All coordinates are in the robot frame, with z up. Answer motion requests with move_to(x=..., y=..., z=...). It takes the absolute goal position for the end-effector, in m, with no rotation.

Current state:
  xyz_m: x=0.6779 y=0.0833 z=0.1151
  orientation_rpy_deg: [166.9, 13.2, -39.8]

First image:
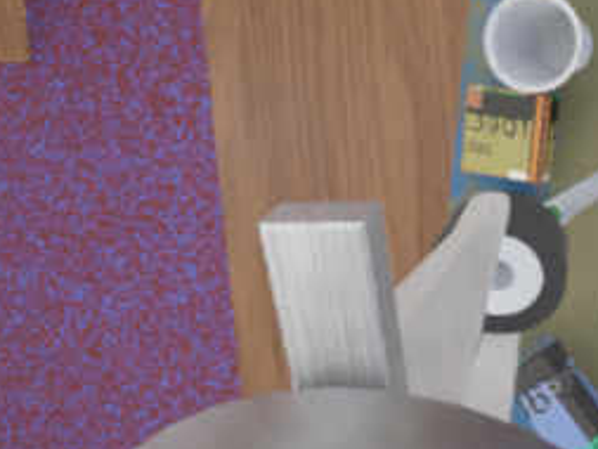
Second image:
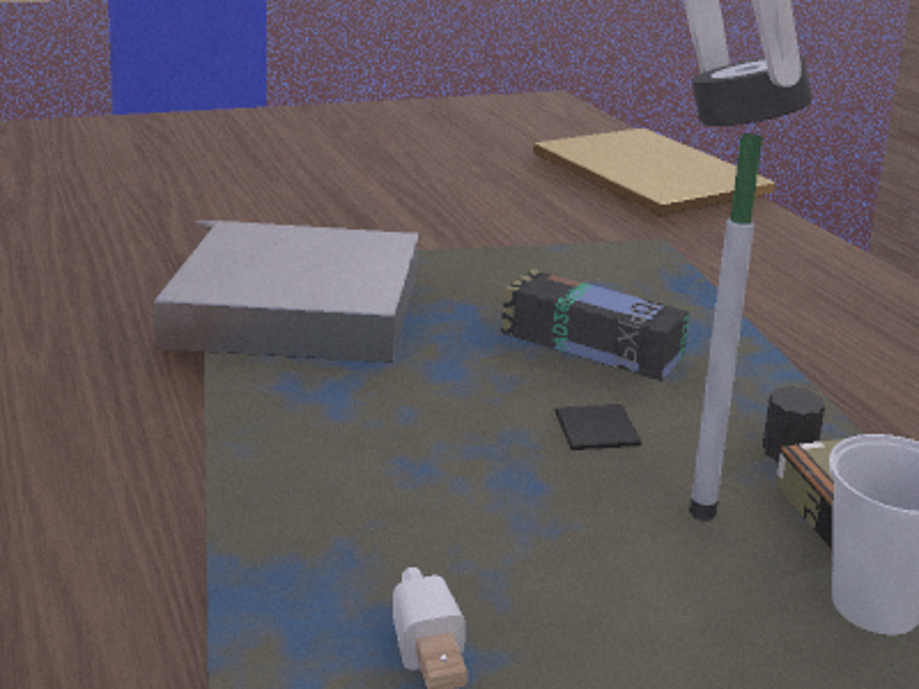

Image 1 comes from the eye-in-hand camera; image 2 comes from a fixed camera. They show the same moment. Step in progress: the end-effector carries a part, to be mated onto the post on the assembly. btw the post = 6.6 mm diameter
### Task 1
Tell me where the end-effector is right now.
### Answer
x=0.6779 y=0.0833 z=0.1151
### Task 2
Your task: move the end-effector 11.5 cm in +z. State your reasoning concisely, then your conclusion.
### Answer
Now at x=0.6779 y=0.0833 z=0.1151
Move by x=0.0000 y=0.0000 z=0.1150
x: 0.6779 + 0.0000 = 0.6779
y: 0.0833 + 0.0000 = 0.0833
z: 0.1151 + 0.1150 = 0.2301
Final answer: move_to(x=0.6779, y=0.0833, z=0.2301)
